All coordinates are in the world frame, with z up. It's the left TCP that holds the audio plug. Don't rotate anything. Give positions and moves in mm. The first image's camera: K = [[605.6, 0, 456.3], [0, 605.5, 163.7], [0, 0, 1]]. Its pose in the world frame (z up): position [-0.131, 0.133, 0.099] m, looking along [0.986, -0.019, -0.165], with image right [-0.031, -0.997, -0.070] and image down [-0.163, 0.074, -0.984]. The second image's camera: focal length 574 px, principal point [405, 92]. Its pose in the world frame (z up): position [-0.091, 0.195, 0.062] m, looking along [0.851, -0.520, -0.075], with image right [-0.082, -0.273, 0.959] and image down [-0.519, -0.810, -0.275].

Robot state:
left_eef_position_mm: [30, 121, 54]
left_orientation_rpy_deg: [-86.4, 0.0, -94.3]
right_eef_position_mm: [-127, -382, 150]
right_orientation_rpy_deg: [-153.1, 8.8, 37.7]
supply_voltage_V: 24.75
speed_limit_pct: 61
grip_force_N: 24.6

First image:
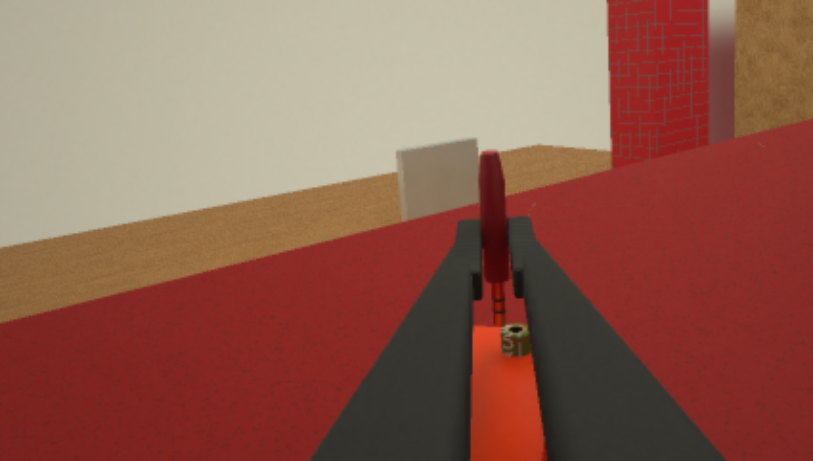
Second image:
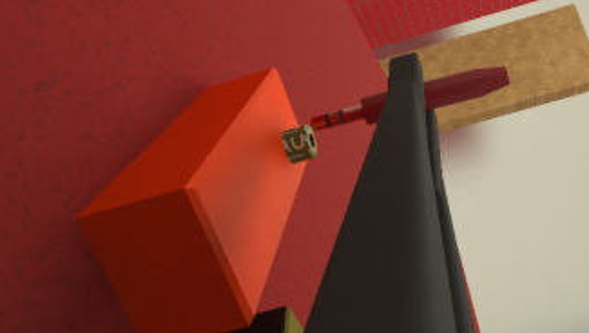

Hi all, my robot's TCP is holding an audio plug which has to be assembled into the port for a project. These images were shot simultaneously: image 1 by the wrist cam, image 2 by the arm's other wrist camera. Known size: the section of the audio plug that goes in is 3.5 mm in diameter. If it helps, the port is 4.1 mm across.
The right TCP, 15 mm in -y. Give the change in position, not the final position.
[0, -15, 0]
